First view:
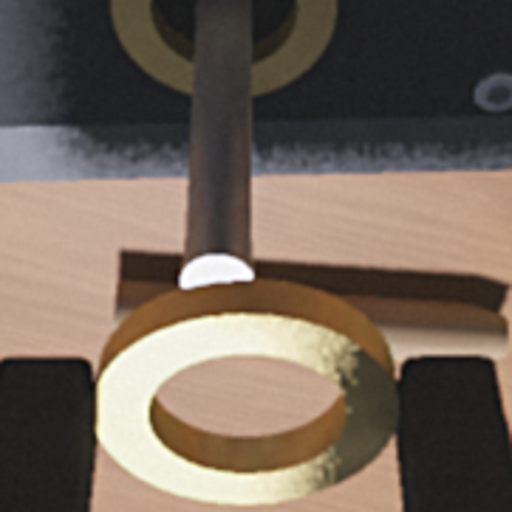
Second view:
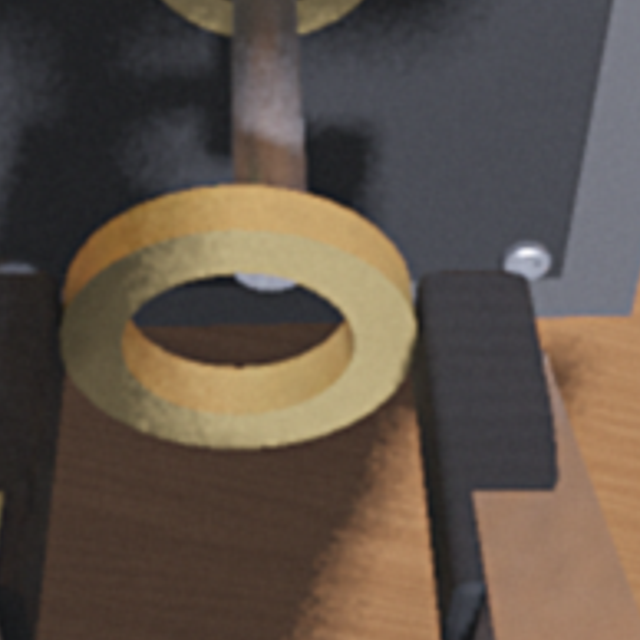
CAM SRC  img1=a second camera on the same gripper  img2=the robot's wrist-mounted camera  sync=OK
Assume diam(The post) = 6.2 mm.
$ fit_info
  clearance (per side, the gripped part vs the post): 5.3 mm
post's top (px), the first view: (217, 281)
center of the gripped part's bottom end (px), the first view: (246, 377)
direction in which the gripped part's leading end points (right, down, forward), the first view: [-0.01, -0.68, 0.74]
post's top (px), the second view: (270, 264)
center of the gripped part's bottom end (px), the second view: (238, 301)
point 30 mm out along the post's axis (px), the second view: (279, 622)
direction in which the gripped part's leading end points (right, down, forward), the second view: [-0.01, -0.68, 0.73]
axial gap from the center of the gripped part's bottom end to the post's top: 7.3 mm
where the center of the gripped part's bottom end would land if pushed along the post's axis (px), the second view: (238, 227)
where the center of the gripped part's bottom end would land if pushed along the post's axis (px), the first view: (247, 315)

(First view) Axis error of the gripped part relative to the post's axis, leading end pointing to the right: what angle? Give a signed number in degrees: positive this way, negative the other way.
0

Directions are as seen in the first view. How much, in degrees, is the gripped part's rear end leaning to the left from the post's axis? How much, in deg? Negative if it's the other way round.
0

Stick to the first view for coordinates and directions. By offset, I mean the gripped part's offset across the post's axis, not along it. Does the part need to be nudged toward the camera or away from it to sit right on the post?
Toward it

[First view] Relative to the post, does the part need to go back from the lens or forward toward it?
Forward toward the lens, 4.4 mm.

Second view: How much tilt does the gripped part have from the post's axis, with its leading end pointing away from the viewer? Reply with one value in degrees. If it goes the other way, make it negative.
0

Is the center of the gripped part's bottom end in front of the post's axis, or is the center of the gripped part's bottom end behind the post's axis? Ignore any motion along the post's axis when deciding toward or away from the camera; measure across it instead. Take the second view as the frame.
in front

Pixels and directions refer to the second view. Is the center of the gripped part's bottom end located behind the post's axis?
no
